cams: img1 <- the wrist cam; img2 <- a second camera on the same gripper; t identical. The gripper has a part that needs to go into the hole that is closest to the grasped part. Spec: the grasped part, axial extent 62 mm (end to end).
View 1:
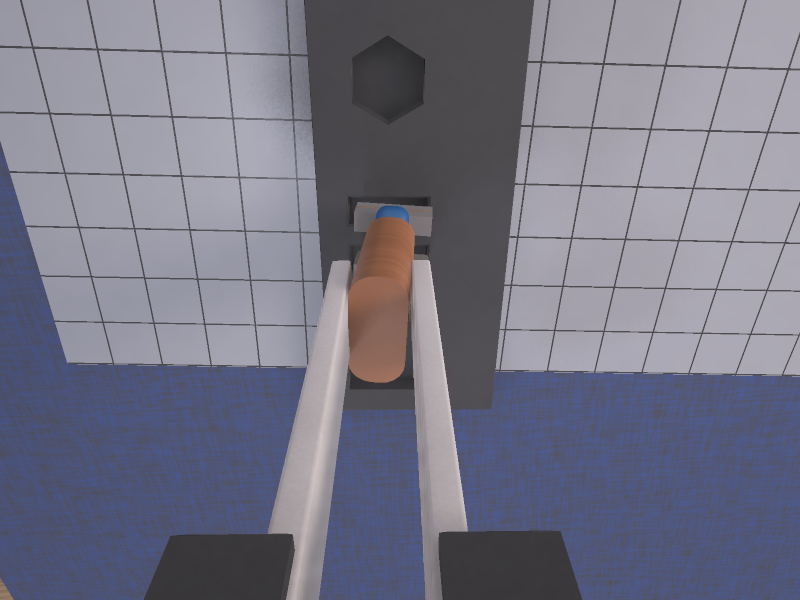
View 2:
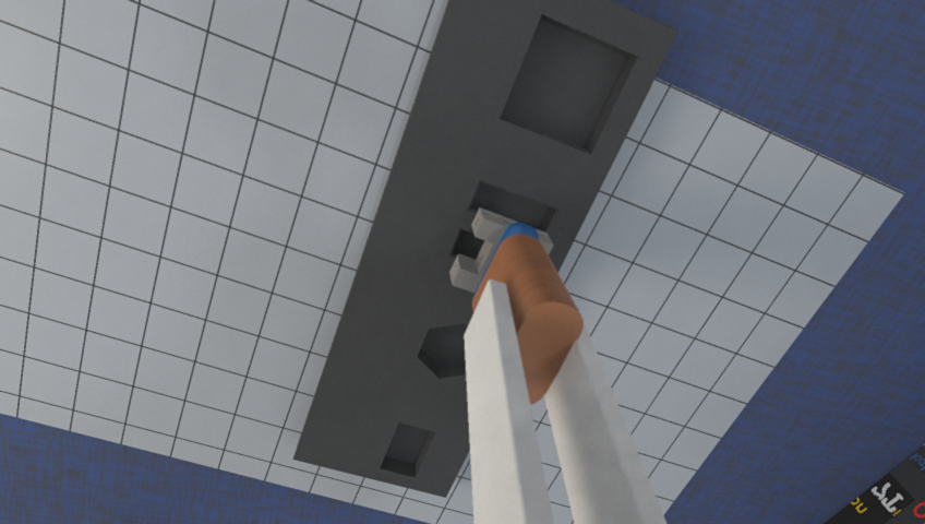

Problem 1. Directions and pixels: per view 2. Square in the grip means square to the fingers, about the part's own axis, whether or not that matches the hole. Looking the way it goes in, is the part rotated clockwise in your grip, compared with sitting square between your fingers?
Yes
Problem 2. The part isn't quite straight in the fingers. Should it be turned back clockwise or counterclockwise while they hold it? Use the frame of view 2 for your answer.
It should be turned back counterclockwise, 3 degrees.
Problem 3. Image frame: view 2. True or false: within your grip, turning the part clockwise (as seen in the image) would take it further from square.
True
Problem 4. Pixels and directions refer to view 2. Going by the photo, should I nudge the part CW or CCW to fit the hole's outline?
Nudge it 2° CCW.
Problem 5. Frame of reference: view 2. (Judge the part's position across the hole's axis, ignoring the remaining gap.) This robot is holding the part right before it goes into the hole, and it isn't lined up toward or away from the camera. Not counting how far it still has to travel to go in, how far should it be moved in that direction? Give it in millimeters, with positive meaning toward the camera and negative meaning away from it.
+1.7 mm
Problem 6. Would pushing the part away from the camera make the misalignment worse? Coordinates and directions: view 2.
Yes
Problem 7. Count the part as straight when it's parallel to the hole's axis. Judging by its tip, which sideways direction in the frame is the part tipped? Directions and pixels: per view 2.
Left
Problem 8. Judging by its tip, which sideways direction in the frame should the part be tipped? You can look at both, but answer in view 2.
Right
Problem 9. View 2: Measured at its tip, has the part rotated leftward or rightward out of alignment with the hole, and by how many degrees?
Leftward, 3°
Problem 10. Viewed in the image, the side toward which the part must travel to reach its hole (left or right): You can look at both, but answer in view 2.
Right
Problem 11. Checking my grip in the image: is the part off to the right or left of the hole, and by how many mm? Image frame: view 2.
Left, 3.6 mm
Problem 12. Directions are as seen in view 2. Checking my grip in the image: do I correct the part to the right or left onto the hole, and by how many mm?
Right, 3.6 mm
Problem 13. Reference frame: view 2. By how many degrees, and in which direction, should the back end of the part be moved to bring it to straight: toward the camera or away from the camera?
2°, toward the camera
